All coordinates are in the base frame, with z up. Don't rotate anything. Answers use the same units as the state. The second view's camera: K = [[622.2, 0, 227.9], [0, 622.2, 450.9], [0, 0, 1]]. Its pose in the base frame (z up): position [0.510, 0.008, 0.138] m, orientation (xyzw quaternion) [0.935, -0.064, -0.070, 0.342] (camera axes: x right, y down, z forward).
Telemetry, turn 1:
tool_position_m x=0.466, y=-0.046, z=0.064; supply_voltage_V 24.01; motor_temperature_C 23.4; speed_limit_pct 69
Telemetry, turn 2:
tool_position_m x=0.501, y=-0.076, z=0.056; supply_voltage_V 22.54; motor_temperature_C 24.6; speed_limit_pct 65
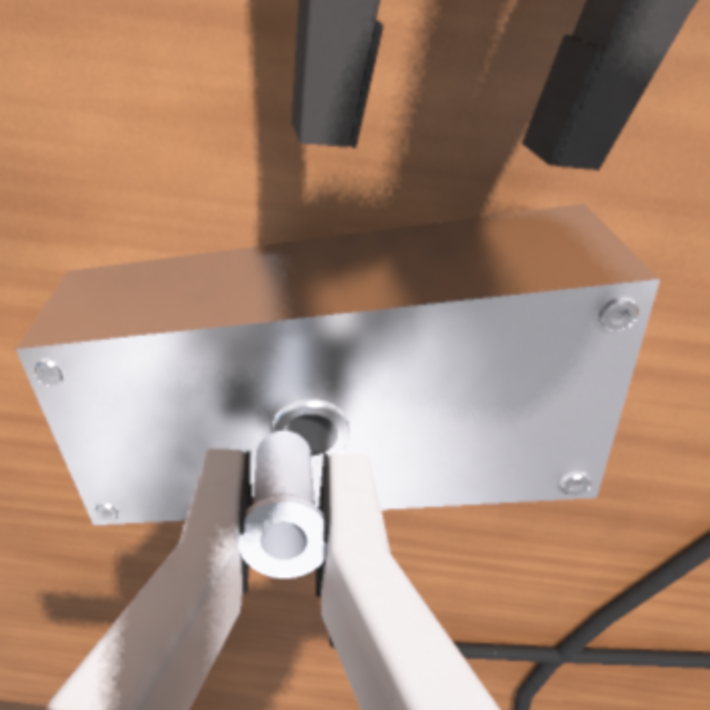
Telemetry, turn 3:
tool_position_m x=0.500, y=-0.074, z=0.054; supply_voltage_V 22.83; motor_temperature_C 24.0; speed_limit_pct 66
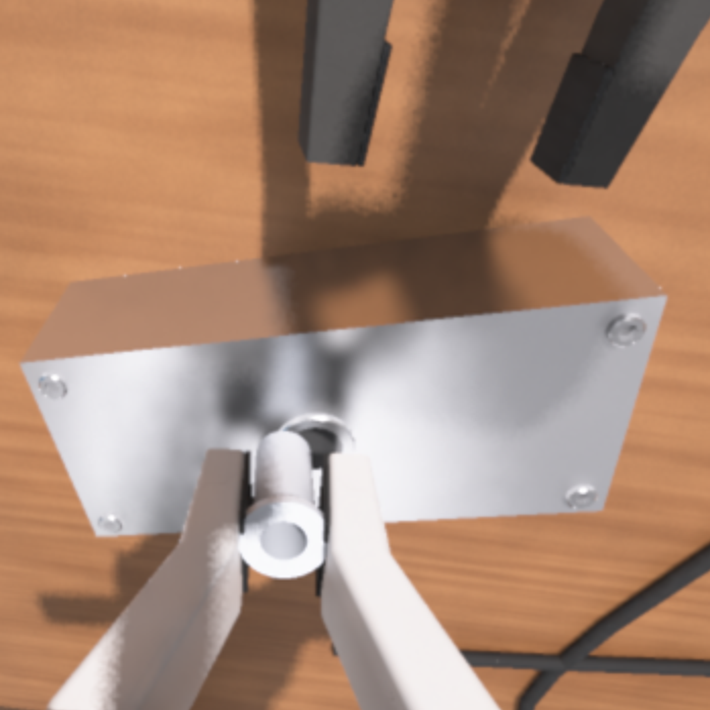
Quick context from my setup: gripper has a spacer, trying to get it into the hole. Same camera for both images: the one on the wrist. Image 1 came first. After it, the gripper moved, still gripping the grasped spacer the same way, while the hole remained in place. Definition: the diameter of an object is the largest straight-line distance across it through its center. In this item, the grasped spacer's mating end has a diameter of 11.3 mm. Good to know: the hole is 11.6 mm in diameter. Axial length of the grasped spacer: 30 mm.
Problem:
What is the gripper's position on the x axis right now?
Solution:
0.500
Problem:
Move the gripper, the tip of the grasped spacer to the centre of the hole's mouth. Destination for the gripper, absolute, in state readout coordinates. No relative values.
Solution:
x=0.506, y=-0.075, z=0.051
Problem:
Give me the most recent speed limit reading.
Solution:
66%
